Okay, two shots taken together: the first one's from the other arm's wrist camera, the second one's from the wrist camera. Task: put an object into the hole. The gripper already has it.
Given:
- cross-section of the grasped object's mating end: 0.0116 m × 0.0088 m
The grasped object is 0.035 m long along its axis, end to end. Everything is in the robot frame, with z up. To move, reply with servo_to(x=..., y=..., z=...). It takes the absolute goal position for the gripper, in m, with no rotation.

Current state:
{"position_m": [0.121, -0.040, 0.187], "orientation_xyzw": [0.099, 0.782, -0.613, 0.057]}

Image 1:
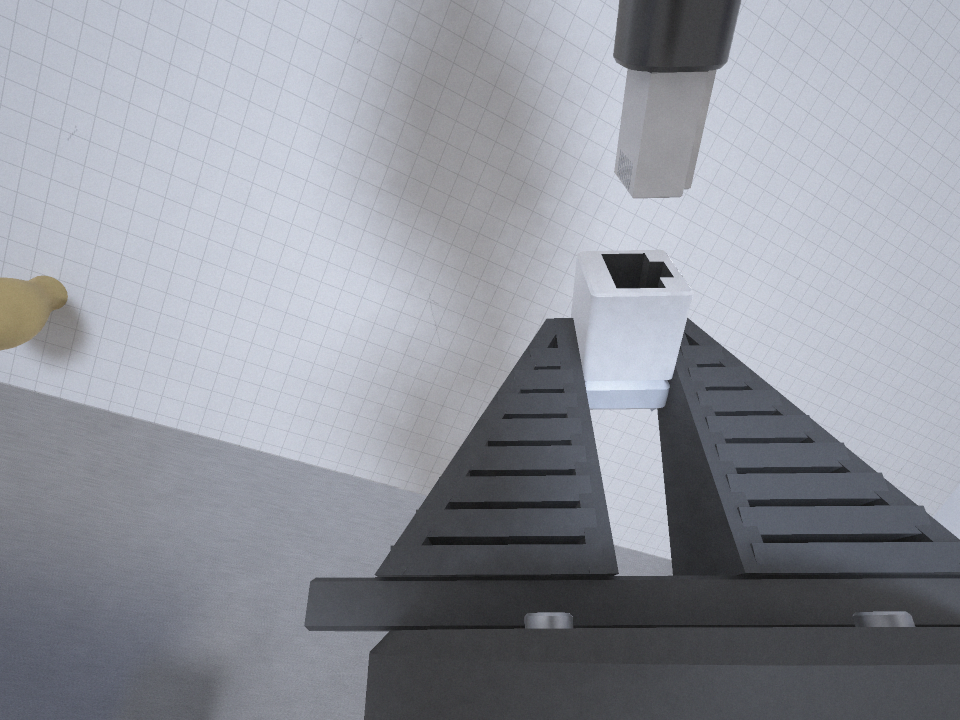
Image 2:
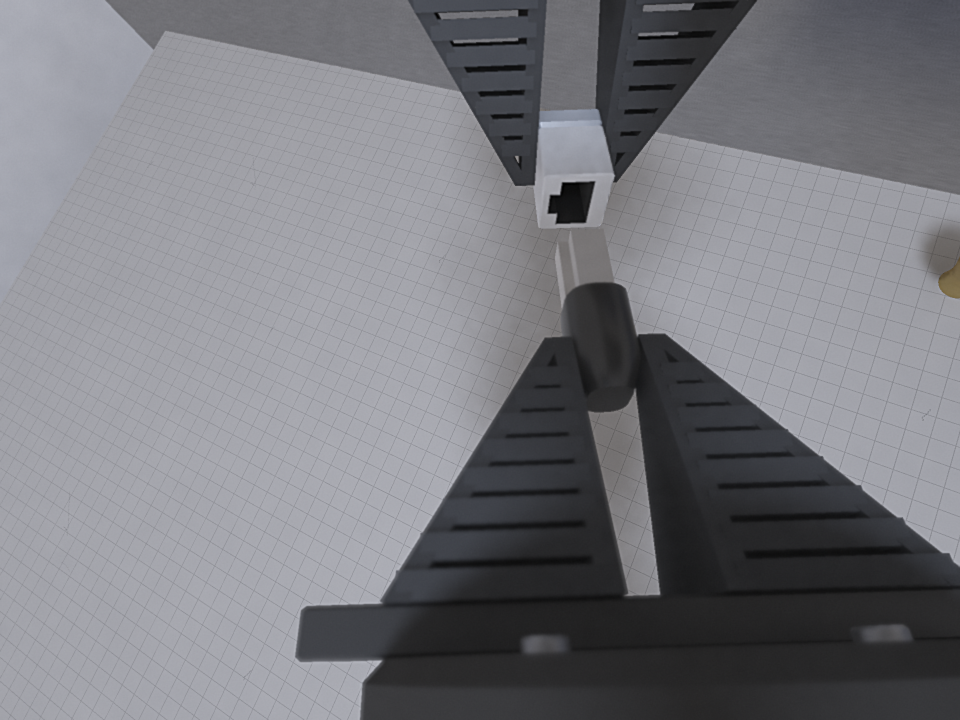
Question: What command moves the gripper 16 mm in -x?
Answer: servo_to(x=0.105, y=-0.040, z=0.187)
